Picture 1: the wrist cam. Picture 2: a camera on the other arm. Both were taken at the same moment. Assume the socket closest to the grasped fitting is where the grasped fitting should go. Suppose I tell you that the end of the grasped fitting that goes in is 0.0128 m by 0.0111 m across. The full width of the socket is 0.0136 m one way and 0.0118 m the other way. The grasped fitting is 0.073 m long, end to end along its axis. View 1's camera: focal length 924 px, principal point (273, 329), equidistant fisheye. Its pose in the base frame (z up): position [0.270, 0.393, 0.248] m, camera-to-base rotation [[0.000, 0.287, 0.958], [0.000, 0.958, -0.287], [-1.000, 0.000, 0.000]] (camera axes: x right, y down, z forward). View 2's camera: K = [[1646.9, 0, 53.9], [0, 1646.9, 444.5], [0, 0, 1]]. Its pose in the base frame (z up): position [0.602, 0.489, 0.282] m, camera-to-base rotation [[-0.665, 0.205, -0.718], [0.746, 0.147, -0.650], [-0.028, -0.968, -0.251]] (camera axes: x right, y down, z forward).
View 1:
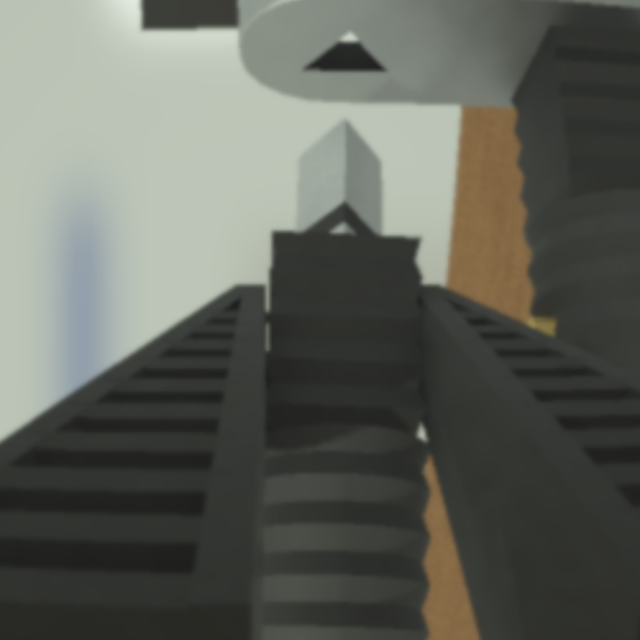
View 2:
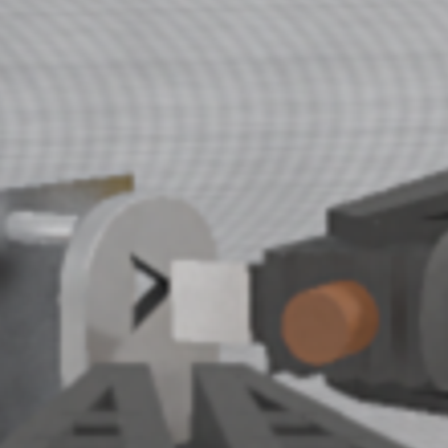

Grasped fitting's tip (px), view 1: (341, 144)
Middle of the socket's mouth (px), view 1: (346, 58)
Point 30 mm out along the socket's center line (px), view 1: (351, 248)
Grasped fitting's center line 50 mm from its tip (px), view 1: (336, 475)
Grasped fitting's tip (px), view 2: (183, 297)
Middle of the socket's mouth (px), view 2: (147, 290)
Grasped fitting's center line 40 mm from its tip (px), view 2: (413, 306)
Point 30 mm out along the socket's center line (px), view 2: (288, 309)
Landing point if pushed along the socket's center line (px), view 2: (129, 290)
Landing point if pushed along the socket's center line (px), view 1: (339, 73)
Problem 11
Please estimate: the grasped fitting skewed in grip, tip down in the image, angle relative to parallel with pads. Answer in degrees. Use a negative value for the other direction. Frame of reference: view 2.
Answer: 2
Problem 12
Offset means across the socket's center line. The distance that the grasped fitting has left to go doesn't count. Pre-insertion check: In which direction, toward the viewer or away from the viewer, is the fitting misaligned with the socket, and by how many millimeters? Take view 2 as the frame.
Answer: Toward the viewer, 4.6 mm
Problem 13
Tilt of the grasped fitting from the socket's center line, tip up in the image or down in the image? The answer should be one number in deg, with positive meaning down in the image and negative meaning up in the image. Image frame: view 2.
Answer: 5
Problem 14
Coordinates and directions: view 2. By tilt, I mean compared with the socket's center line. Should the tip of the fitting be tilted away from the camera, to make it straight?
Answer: Yes
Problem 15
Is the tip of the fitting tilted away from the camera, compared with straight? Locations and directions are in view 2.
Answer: No
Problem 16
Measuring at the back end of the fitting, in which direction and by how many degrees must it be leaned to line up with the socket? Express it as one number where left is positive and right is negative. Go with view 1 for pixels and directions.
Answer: -2°
